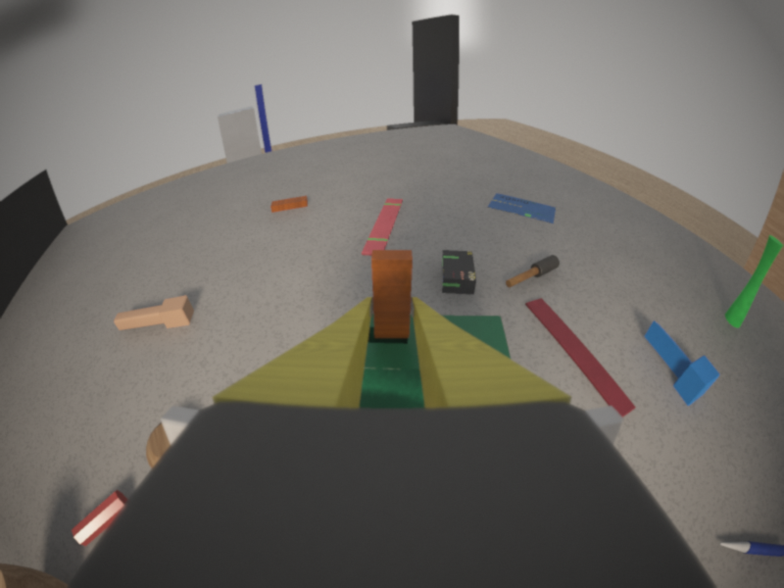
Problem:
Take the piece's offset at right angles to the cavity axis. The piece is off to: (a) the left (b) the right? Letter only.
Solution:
b
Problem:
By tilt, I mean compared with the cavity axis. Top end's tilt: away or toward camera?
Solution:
away
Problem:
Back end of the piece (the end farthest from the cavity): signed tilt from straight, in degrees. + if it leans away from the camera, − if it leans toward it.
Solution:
2.6°
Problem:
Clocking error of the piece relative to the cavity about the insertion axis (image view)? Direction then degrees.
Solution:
CCW 3.7 deg
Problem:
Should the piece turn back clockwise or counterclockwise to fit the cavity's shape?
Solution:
clockwise
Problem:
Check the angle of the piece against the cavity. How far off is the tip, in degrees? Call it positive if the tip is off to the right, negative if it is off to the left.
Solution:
-1.9°
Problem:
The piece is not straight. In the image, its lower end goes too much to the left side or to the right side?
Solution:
left
